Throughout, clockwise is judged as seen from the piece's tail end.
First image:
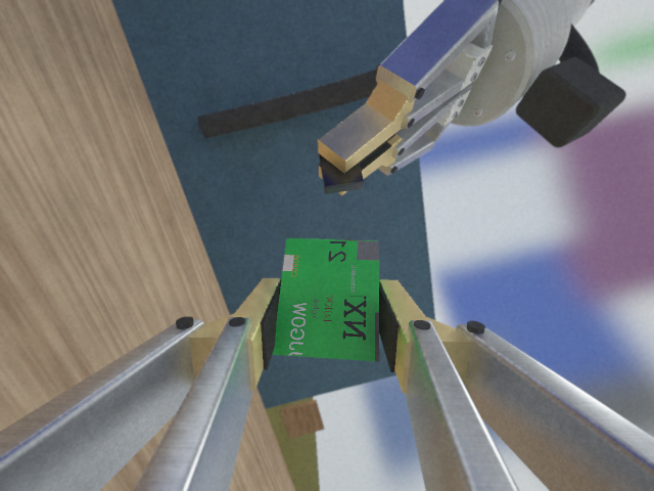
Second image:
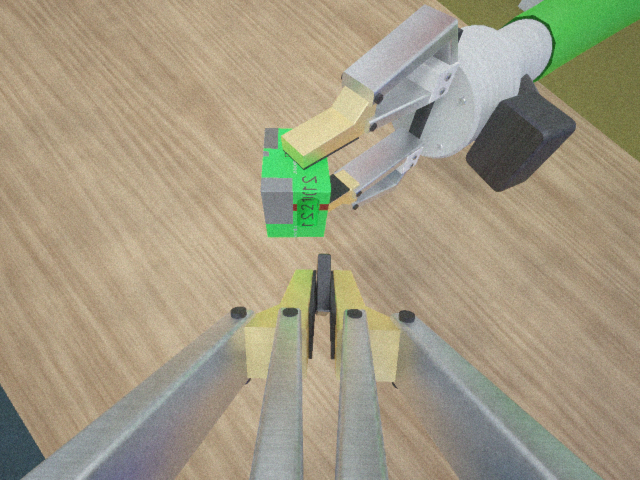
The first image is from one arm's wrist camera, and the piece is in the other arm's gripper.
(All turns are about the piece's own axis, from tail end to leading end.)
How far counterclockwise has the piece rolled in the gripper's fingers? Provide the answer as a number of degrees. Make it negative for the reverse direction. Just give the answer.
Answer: -3

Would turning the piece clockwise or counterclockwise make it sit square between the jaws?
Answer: Counterclockwise
